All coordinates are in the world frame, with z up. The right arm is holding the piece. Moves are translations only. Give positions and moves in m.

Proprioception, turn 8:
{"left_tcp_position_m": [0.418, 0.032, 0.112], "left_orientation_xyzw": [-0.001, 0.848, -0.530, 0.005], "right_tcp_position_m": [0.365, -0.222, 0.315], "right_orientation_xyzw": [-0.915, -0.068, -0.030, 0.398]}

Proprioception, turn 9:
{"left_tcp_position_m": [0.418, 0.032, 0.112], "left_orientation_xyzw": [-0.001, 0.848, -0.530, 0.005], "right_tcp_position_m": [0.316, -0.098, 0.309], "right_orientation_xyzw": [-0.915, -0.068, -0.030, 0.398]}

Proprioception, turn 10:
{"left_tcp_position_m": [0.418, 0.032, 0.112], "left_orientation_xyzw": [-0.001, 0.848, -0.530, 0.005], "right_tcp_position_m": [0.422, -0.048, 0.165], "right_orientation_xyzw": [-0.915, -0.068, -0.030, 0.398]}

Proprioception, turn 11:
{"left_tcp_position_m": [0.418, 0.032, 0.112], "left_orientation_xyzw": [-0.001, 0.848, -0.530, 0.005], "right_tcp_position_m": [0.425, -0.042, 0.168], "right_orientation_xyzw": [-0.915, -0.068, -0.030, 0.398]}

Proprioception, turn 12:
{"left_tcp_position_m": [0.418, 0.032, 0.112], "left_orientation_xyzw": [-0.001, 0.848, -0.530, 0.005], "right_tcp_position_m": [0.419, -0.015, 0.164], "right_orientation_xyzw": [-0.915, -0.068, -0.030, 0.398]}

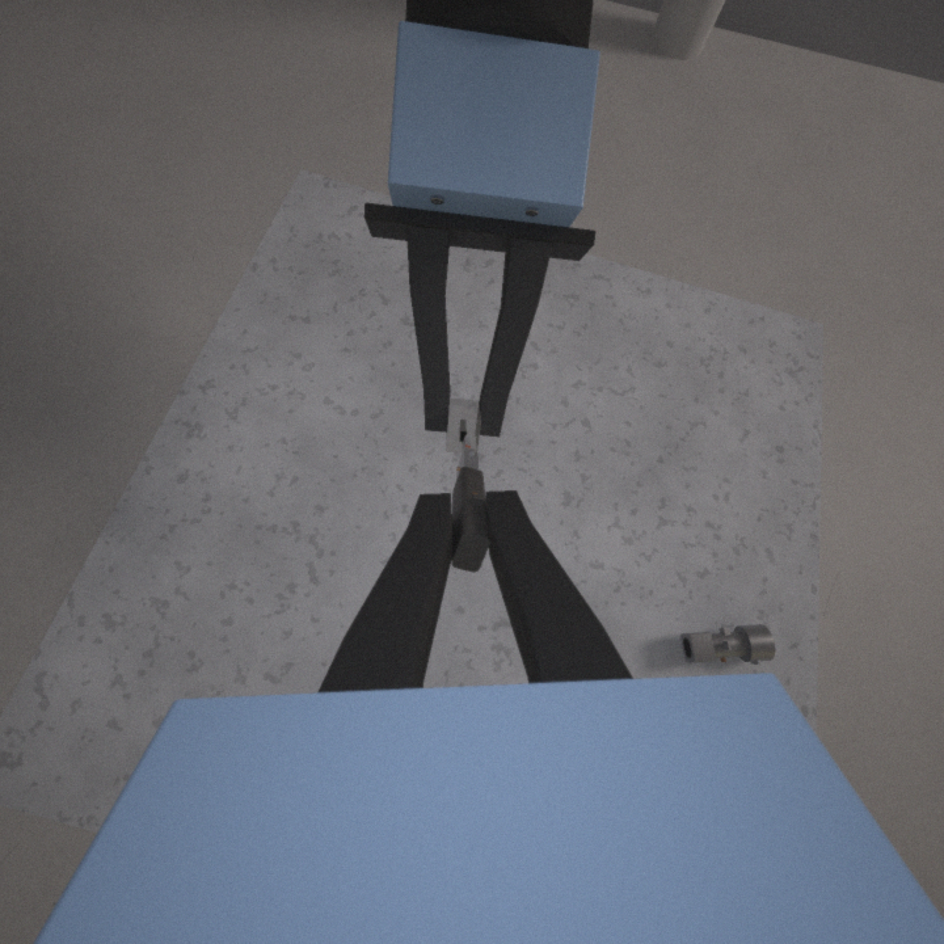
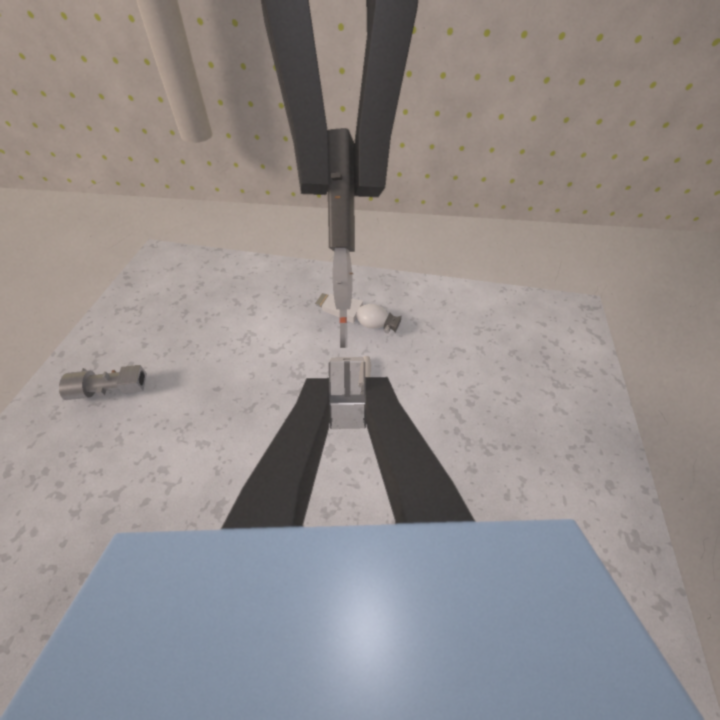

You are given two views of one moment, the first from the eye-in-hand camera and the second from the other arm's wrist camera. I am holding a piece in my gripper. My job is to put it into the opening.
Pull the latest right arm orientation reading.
[-0.915, -0.068, -0.030, 0.398]
